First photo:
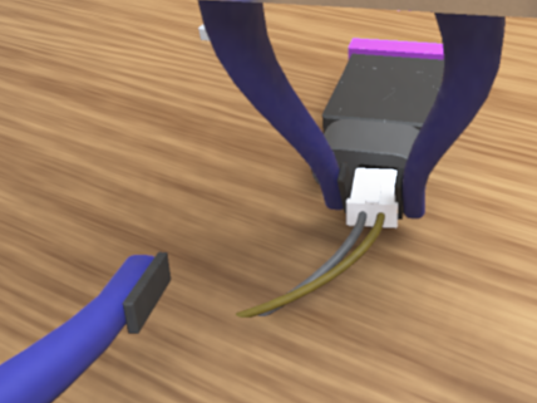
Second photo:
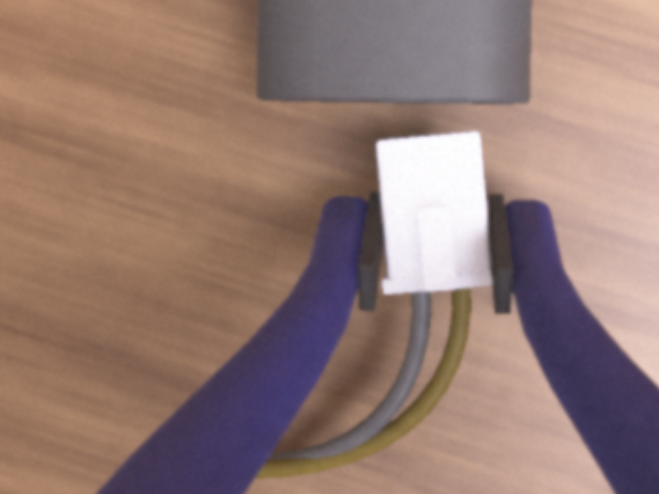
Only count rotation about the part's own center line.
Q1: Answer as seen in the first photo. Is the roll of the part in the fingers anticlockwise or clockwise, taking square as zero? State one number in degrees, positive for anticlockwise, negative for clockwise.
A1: 0
